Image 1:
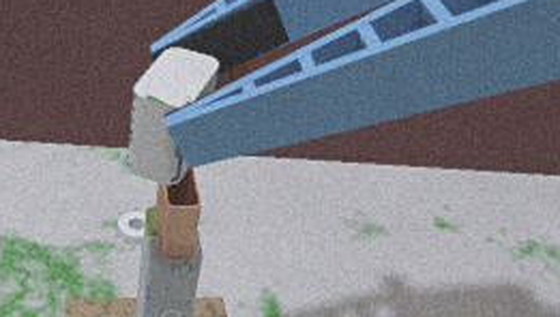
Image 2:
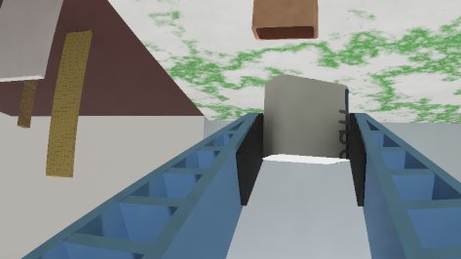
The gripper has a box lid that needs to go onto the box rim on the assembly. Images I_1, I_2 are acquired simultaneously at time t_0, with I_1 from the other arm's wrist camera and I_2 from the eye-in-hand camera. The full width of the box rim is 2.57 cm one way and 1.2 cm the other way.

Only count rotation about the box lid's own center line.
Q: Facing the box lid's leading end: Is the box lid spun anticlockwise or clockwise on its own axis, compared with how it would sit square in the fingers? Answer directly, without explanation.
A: anticlockwise

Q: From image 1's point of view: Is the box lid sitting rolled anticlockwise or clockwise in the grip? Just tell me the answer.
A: clockwise

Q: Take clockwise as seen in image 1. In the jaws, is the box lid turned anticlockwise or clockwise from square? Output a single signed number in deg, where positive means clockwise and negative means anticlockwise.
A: +28
